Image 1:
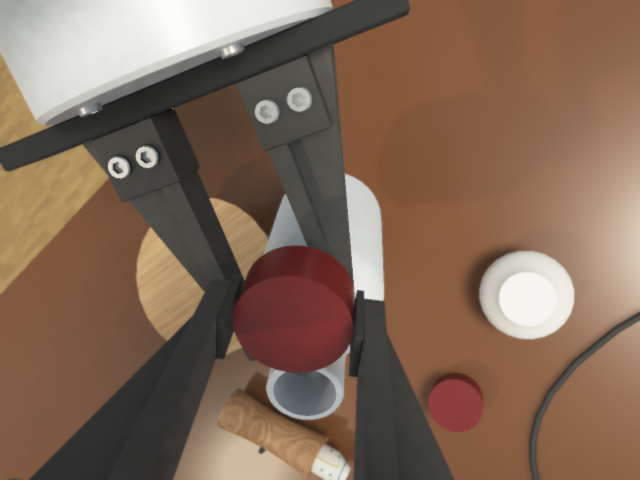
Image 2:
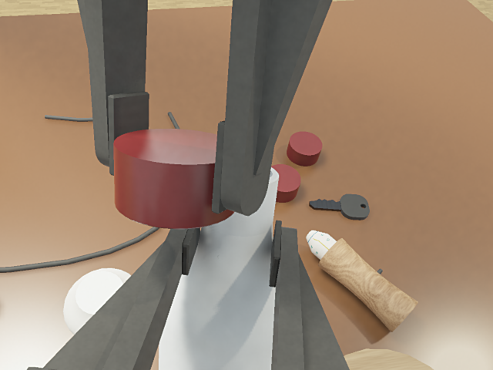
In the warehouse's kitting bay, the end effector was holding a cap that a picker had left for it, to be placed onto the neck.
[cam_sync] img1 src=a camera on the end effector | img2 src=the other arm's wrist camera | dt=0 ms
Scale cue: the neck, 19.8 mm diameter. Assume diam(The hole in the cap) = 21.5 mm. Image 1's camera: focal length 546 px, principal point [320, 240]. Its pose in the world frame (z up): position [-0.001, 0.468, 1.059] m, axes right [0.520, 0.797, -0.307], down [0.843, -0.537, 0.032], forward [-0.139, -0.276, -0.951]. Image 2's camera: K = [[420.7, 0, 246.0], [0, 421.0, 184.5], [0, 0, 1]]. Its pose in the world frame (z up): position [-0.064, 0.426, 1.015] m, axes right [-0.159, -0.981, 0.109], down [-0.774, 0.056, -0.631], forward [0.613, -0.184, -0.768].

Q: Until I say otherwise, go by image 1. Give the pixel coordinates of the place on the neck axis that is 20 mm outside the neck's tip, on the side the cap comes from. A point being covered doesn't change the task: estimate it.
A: [295, 457]

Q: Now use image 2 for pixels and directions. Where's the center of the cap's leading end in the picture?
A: [177, 202]

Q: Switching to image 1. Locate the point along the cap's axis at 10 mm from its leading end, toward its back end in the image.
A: [294, 319]

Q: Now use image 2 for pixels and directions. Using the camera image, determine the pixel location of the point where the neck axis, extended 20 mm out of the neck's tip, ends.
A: [250, 97]

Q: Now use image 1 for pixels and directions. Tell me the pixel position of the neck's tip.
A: [304, 392]

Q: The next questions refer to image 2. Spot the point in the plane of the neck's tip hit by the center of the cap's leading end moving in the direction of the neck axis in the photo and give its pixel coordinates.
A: [176, 210]

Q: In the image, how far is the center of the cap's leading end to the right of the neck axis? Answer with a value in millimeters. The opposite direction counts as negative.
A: -14.9

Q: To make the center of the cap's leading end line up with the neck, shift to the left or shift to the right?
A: Right

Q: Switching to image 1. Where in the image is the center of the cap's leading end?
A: [299, 292]

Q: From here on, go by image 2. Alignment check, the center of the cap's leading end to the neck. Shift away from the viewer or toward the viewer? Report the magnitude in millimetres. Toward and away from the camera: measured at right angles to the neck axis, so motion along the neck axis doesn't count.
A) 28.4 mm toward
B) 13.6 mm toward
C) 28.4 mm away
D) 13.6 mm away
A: C

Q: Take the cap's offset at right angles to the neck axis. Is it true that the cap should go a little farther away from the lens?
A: Yes

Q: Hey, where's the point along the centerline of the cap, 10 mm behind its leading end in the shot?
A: [179, 156]

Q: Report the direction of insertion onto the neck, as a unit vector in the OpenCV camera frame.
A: [-0.10, 0.93, 0.36]

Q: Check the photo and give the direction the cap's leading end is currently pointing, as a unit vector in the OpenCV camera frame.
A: [-0.10, 0.93, 0.35]

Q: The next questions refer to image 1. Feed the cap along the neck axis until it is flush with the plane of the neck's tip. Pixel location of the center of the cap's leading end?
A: [300, 288]

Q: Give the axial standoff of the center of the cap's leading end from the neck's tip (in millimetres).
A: 1.8 mm

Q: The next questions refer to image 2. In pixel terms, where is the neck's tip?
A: [243, 170]

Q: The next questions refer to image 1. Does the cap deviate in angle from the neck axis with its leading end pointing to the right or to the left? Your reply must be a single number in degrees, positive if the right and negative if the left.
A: -0.2

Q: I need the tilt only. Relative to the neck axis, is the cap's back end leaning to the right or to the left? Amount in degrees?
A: Right, 0.2 deg

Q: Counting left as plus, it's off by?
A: 5.2 mm

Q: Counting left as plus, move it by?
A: -5.2 mm
